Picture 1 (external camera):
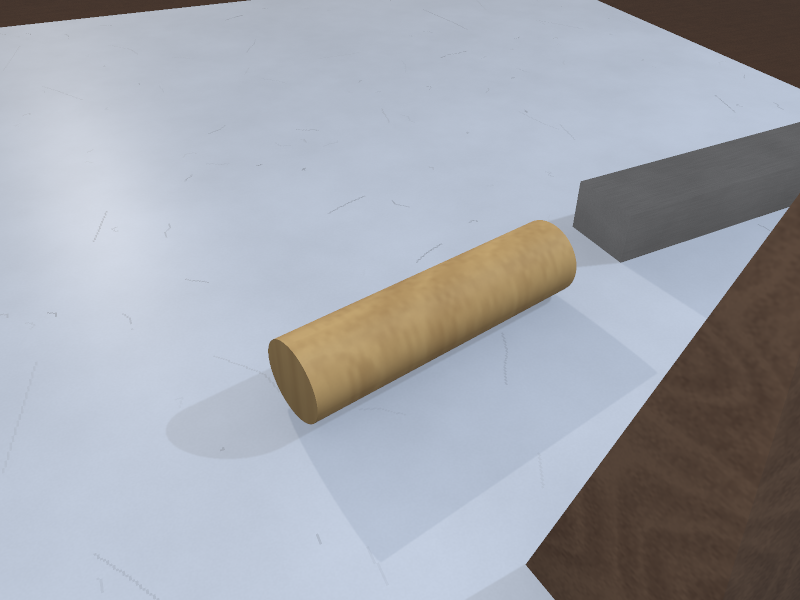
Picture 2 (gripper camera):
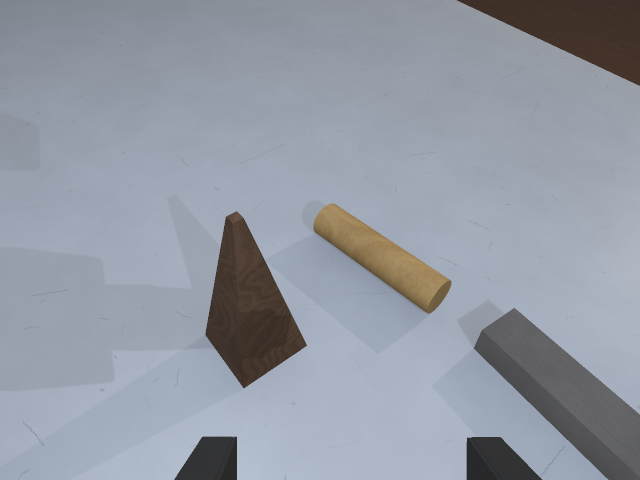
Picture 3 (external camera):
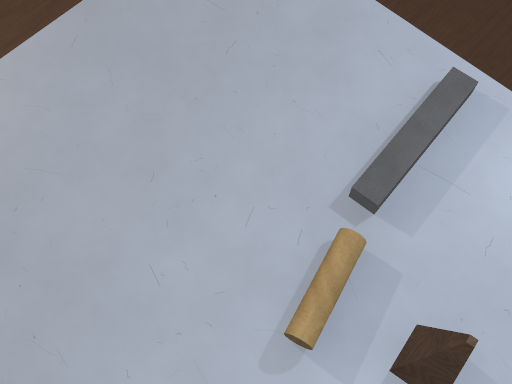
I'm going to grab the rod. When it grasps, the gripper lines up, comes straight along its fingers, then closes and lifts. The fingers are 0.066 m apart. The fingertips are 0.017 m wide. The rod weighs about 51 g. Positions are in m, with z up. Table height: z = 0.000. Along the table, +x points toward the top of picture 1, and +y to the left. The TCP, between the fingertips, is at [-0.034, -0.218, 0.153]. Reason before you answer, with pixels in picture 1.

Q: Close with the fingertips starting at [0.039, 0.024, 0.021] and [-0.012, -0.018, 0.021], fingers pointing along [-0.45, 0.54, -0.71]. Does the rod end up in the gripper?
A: Open fingertips: [324, 283] and [446, 379]
Their height above the table: 0.021 m
Way in: clear.
The fingers overlap it by 0.021 m from their tips.
Width at the pads: 0.029 m
Once gripped, the pads press on it about 5° from head-on.
Weight: about 51 g
Center of mass: [433, 311]
The pads can hold that.
Answer: Yes.
